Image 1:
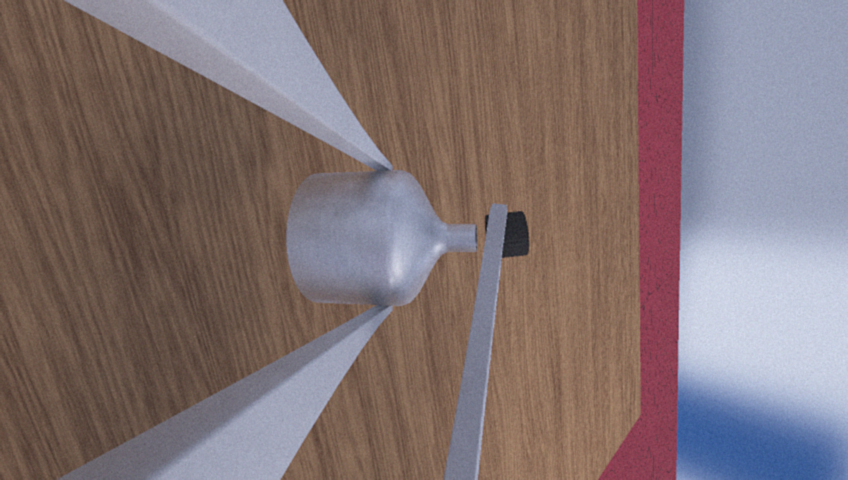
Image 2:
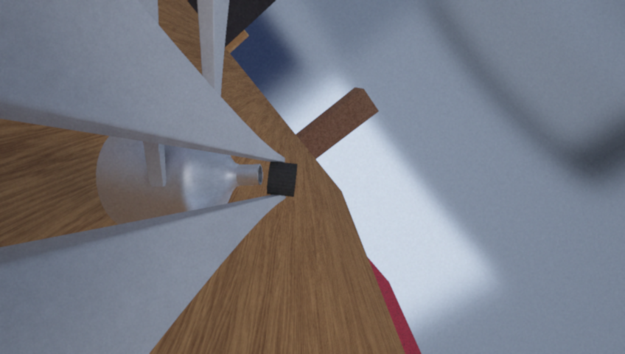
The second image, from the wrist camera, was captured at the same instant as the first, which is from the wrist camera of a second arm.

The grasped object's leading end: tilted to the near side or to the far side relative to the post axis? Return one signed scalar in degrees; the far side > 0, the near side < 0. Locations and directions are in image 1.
-8

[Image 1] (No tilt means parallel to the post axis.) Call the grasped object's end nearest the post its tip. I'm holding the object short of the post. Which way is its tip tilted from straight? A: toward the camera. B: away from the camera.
A

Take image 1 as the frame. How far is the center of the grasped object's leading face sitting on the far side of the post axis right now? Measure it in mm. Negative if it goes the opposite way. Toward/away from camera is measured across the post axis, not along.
1.5

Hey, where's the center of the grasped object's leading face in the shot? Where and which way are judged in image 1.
(488, 236)

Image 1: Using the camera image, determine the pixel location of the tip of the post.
(476, 237)

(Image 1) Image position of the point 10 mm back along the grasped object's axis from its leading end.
(515, 233)

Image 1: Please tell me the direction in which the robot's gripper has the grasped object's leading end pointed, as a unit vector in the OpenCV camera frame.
[-0.99, 0.11, 0.07]

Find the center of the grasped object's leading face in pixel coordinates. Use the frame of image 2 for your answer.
(269, 177)

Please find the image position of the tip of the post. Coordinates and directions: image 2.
(260, 174)

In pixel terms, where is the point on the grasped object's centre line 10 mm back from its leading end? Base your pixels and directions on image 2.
(289, 179)

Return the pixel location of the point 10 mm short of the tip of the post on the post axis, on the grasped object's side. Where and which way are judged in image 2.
(280, 174)

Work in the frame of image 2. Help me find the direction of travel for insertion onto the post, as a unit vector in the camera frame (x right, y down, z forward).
[-1.00, 0.02, 0.05]

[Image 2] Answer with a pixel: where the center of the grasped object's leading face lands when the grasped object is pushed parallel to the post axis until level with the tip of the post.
(260, 177)

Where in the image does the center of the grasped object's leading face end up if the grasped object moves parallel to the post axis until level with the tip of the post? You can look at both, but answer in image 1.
(476, 236)

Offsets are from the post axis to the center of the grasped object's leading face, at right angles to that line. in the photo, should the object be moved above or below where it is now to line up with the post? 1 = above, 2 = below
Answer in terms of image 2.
1

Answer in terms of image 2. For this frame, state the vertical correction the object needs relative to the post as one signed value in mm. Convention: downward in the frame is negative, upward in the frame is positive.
+1.4 mm
